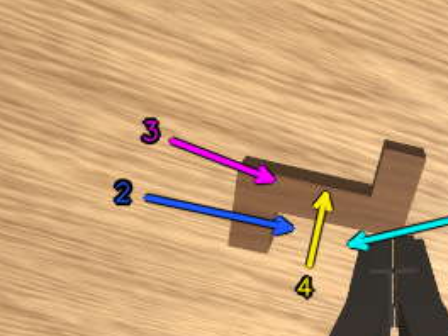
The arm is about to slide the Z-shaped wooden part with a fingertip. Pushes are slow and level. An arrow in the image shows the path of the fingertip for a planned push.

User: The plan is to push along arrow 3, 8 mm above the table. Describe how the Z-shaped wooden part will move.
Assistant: It slides along with almost no turn.
